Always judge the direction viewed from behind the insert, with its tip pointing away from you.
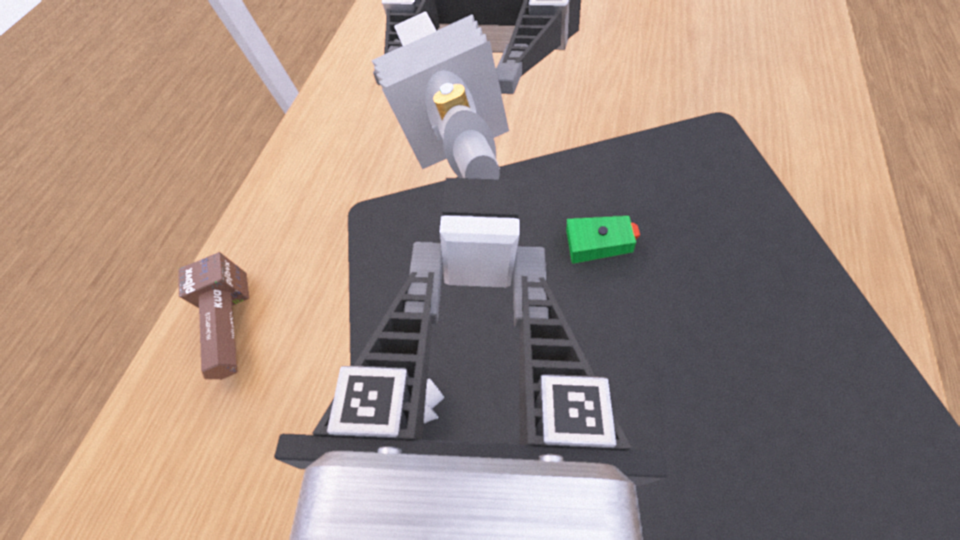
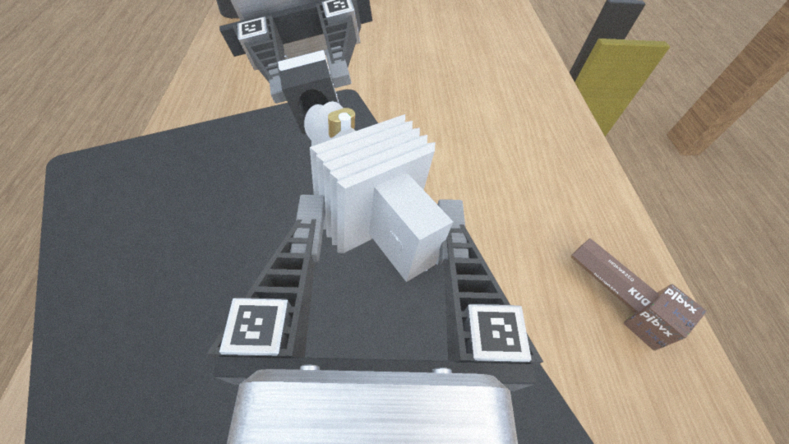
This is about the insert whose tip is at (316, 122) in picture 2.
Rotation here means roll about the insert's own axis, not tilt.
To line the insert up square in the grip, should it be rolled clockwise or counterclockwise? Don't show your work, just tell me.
Counterclockwise

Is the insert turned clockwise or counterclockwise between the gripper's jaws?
Clockwise
